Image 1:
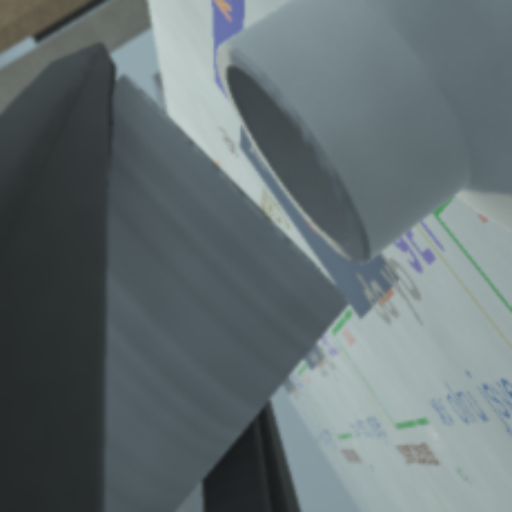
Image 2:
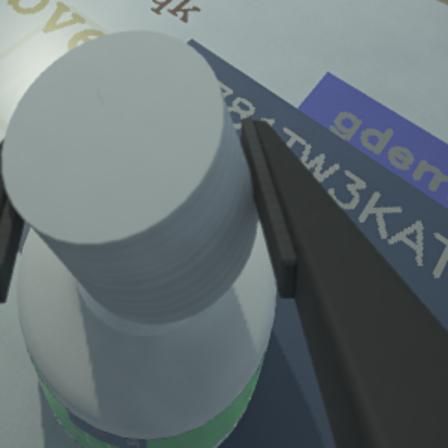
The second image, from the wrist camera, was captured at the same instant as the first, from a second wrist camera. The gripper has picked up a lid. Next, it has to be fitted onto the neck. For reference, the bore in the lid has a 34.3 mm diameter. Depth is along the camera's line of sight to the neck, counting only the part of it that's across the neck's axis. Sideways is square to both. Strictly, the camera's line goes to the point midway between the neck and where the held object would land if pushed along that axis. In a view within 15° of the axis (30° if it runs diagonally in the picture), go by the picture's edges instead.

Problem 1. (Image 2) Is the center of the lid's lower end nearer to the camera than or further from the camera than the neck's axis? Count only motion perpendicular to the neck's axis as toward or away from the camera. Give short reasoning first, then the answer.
Image 2: leading end at (161, 211), neck at (143, 214)
Image 1: leading end at (232, 180), neck at (283, 153)
Let g be the gap along the axis, d the offset away from image 2's camera, and s the offset to the right in image 2
s ≈ 3.6 mm
In image 2 it looks 0.4 mm out along the axis: 0.44 g + 0.9 d - 0.03 s = 0.4
In image 1 it looks 7.3 mm out along the axis: 0.98 g + 0.17 d - 0.12 s = 7.3
Solving: g = 8.5 mm, d = -3.6 mm
=> Nearer
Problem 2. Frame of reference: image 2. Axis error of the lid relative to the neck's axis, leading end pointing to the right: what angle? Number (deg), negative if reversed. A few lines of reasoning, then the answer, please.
Leading end at (161, 211)
30 mm back along its center line: (112, 126)
If it were straight, that would be at (160, 121)
The difference has a component of 48.4 px to the left
At about 6.06 px/mm, that's 48.4 / 6.06 = 8.0 mm
Its rear end leans asin(8.0 / 30) = 15° that way, so its leading end points to the right
=> 15
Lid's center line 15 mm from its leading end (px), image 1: (147, 274)
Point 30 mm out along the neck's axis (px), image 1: (88, 290)
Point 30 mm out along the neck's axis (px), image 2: (140, 131)
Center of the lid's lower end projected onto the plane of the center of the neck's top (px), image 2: (161, 232)
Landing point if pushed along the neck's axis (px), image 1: (286, 142)
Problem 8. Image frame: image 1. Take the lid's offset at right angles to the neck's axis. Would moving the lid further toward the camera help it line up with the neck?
No
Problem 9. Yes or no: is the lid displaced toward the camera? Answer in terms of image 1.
Yes
